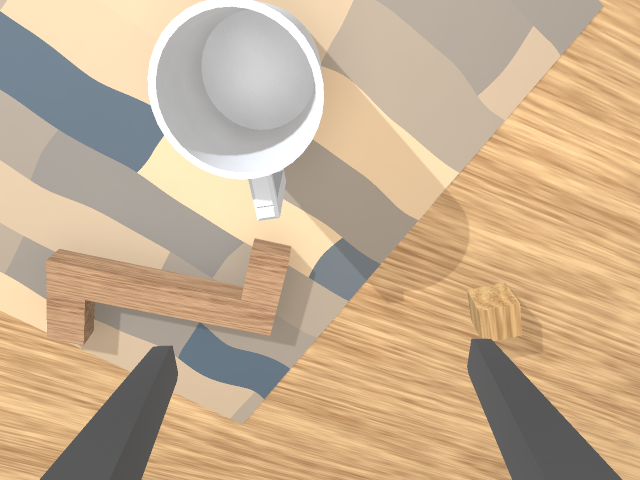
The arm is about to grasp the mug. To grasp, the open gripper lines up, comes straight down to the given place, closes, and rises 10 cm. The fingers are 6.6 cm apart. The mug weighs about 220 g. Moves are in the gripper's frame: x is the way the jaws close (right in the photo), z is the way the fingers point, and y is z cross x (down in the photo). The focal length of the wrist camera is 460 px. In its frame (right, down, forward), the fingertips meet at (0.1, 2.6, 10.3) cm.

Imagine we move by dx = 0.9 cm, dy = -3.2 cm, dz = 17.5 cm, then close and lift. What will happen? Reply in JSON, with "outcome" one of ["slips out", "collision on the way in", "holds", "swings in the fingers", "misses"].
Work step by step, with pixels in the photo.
Open fingertips: (270, 92) and (393, 89)
Their height above the table: 4.6 cm
Way in: clear.
The fingers overlap it by 4.8 cm from their tips.
Width at the pads: 0.4 cm
Once gripped, the pads press on it head-on.
Weight: about 220 g
Center of mass: (253, 92), 3.5 cm horizontally from the middle of where it's gripped
The pads can hold that.
Answer: {"outcome": "holds"}

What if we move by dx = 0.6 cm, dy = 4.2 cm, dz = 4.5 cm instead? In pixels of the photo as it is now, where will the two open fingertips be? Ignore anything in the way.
(246, 364) and (433, 360)

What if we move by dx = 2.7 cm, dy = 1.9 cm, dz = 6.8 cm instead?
(303, 275) and (478, 271)

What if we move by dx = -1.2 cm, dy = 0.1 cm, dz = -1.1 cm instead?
(100, 400) and (423, 392)

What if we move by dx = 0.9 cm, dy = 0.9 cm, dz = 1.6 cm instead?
(231, 345) and (481, 340)

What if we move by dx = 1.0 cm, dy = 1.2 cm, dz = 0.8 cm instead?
(232, 372) and (494, 366)

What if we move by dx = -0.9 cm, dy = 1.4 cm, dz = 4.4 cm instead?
(192, 303) and (396, 299)

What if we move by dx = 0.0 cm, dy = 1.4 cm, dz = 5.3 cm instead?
(224, 288) and (417, 283)
